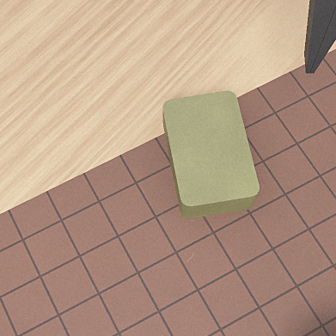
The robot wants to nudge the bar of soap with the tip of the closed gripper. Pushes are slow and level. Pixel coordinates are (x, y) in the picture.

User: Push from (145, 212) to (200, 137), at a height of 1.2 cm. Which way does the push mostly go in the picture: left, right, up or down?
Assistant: up

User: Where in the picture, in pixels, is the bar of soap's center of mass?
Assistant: (208, 153)

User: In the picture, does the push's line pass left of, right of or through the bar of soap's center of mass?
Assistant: Left of it

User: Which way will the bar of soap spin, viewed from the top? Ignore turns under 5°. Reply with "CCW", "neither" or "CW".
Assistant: CW
